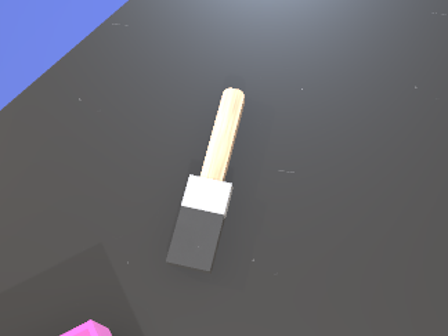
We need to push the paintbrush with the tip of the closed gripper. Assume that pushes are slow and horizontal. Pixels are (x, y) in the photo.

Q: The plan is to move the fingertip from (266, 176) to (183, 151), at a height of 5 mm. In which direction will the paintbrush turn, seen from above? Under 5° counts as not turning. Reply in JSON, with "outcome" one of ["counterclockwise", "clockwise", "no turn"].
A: {"outcome": "counterclockwise"}
